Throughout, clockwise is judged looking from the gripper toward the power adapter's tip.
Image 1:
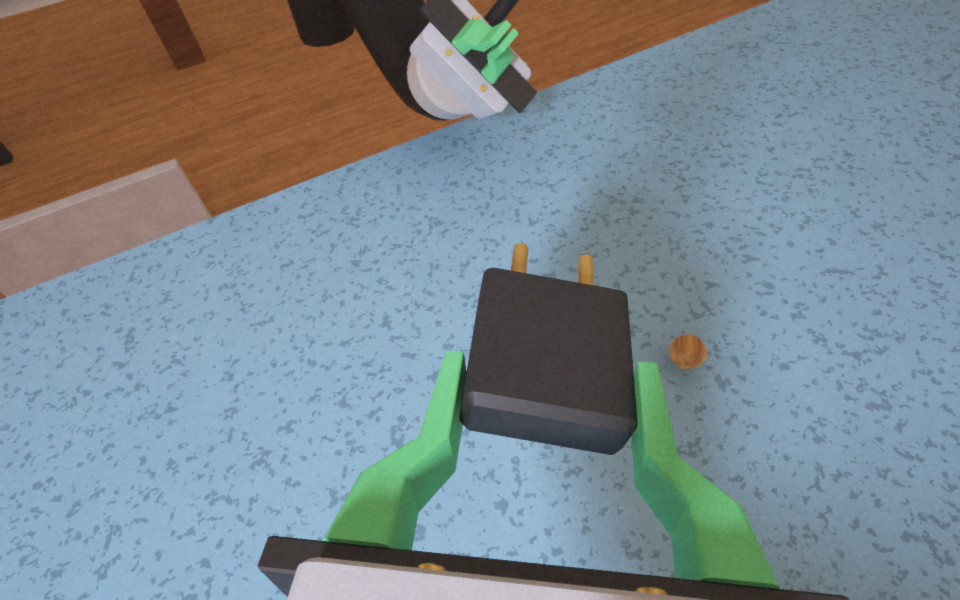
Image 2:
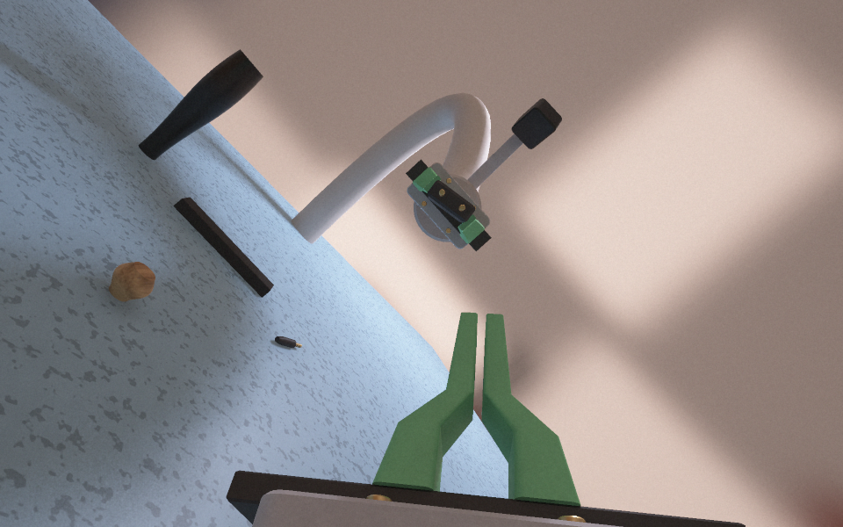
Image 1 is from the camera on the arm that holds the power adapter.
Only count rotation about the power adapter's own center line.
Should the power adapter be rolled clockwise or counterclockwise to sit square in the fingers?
Counterclockwise
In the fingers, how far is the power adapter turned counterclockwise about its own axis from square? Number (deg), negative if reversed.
-11
